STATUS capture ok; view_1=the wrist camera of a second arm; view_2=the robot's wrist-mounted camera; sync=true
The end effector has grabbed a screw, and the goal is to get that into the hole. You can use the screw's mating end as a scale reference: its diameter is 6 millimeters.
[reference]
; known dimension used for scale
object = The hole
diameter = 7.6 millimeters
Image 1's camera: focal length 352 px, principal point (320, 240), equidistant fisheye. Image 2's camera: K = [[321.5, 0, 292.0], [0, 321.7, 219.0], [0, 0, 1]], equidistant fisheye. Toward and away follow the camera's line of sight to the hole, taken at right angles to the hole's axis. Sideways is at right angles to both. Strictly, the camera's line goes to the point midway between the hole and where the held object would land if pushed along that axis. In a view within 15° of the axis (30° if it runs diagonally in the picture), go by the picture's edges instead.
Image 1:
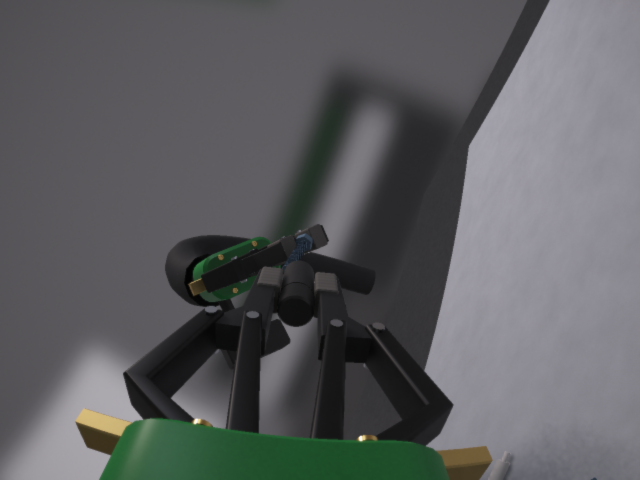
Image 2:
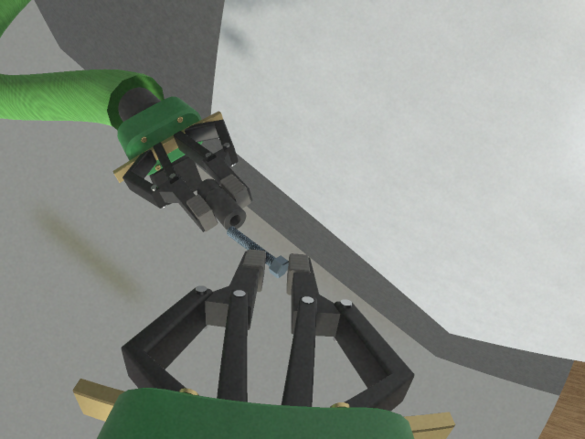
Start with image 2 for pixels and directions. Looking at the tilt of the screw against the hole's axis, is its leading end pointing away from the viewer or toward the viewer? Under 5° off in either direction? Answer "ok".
Toward
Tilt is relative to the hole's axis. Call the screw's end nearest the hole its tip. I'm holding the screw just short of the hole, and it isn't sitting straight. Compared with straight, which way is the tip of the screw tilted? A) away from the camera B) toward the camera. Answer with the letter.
B
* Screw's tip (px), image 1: (287, 270)
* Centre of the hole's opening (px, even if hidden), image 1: (299, 274)
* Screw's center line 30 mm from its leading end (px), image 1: (301, 247)
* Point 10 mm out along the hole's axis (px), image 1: (299, 266)
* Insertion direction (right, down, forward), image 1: [0.01, 0.32, -0.95]
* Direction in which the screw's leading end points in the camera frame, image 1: [-0.20, 0.38, -0.90]
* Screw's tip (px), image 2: (230, 230)
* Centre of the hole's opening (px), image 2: (235, 220)
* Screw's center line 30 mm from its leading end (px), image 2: (269, 259)
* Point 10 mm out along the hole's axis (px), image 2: (244, 230)
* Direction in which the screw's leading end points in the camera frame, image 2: [-0.77, -0.49, 0.42]
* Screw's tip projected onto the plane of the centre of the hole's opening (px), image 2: (225, 225)
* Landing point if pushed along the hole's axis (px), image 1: (286, 274)
